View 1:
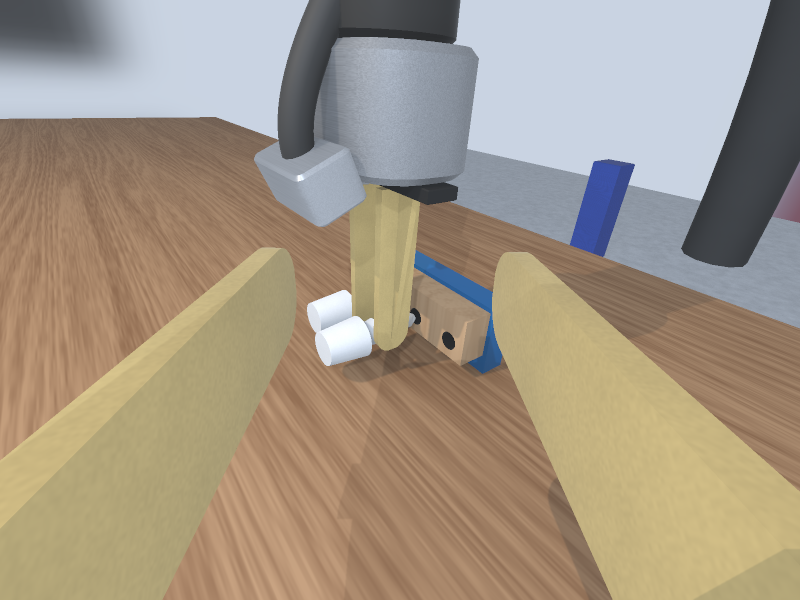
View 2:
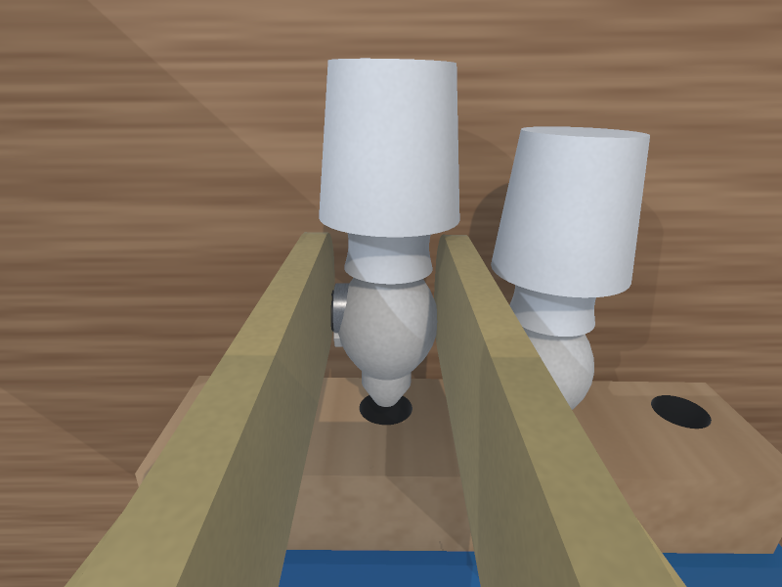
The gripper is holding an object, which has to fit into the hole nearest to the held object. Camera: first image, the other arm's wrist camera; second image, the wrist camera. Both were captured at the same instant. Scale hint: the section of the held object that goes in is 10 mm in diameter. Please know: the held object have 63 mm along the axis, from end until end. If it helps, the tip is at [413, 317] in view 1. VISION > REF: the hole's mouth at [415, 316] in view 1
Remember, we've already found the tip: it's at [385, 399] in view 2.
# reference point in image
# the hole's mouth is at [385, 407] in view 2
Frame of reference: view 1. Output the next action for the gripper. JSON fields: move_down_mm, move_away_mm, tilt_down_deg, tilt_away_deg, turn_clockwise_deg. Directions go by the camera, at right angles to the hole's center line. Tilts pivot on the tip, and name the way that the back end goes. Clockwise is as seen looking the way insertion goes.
{"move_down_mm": 0.0, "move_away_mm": 0.0, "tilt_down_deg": 0, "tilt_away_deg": 0, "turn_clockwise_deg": 0}

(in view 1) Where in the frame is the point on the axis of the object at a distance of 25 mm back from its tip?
[380, 328]

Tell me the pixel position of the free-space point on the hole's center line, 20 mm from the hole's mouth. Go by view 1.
[389, 325]

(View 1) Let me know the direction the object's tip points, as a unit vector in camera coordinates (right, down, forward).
[0.81, -0.26, 0.54]

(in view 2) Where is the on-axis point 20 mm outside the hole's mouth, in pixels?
[387, 322]

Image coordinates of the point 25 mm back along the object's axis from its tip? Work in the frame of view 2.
[388, 289]

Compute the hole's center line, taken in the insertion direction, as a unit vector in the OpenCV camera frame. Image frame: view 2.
[-0.02, 0.91, 0.41]

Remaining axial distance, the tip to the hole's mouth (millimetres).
2.0 mm

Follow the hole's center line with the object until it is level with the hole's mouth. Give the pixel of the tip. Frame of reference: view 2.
[385, 407]

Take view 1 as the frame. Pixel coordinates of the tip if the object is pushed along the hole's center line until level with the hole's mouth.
[415, 316]

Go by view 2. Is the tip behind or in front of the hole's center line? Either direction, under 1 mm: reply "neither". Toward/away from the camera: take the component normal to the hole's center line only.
neither
